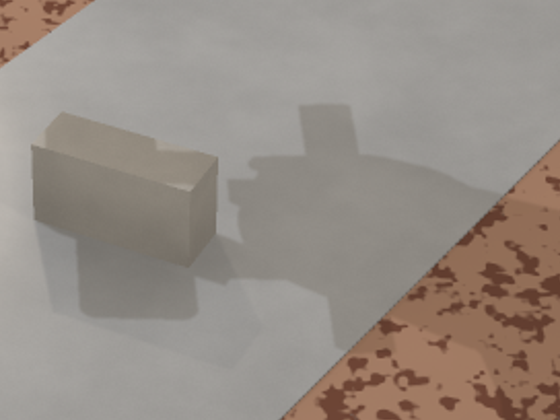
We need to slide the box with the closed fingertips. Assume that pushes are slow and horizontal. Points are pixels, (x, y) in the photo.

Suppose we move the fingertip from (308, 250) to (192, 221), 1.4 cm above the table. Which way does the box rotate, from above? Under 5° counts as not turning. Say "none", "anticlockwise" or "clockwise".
none
